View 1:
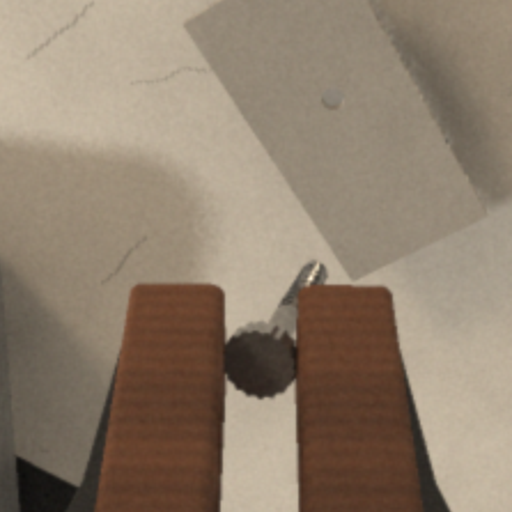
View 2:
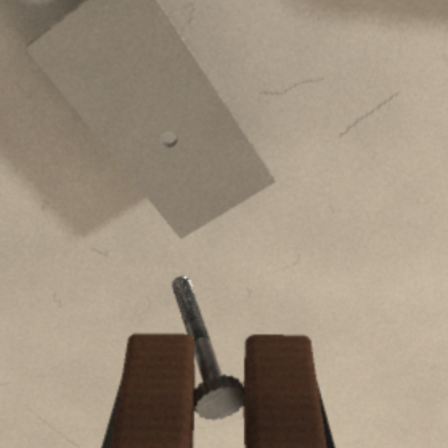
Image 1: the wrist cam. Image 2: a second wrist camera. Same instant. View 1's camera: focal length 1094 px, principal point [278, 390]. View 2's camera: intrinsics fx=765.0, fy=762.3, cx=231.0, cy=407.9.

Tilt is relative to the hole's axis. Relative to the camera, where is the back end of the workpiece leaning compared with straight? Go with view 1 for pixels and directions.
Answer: Toward the camera
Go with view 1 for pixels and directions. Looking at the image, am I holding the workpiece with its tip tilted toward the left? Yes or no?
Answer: No
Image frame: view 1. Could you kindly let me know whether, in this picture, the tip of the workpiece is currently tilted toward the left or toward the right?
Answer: The tip is tilted toward the right.
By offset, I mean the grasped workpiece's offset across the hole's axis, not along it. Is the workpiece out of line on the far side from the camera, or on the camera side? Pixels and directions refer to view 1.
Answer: On the far side from the camera, 1 mm.
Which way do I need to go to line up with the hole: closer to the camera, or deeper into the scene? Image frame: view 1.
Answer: Closer to the camera.
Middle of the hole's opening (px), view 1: [333, 99]
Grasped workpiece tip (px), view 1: [315, 272]
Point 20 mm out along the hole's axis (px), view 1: [327, 156]
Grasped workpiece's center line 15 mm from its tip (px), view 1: [281, 326]
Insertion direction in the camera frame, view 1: [0.08, -0.60, 0.80]
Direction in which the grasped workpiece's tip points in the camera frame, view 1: [0.25, -0.45, 0.85]
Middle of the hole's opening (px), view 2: [168, 139]
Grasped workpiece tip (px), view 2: [180, 282]
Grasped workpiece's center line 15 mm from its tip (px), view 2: [204, 355]
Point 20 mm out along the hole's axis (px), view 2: [173, 190]
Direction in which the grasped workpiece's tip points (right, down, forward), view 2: [-0.27, -0.78, 0.56]
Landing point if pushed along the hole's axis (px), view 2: [168, 136]
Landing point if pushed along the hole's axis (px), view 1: [332, 103]
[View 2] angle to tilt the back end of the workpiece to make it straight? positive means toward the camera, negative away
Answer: +8.9°
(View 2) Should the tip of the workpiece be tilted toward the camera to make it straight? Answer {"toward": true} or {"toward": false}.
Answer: {"toward": false}
